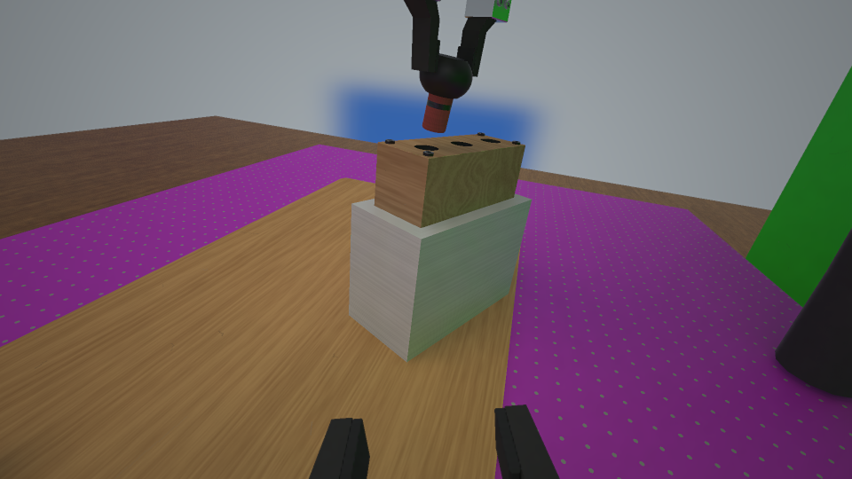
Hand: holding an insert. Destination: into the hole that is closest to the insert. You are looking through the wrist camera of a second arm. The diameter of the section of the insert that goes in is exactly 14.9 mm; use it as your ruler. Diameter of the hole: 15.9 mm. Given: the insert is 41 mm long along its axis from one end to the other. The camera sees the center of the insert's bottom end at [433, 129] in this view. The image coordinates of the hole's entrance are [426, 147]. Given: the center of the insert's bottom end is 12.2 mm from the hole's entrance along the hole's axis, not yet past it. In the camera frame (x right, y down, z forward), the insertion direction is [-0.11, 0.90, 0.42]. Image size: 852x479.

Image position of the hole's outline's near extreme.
[426, 150]

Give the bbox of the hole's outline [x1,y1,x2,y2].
[414, 144, 438, 150]

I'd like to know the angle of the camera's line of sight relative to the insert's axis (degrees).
76°

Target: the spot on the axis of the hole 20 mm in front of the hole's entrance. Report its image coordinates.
[430, 114]

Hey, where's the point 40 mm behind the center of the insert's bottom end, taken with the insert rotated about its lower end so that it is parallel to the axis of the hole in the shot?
[442, 57]

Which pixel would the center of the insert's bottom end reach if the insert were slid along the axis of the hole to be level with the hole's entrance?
[431, 149]

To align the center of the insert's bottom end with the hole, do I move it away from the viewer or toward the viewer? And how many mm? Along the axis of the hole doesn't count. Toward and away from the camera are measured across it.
Hard to tell from this view: probably between 7.0 mm toward and 6.0 mm away. I'd look again from closer, or from another side.

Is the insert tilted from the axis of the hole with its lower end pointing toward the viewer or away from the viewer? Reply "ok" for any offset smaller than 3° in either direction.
Away

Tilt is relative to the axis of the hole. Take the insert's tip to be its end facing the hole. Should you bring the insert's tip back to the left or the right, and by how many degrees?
The right, 6°

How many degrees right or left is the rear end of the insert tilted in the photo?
6° right.
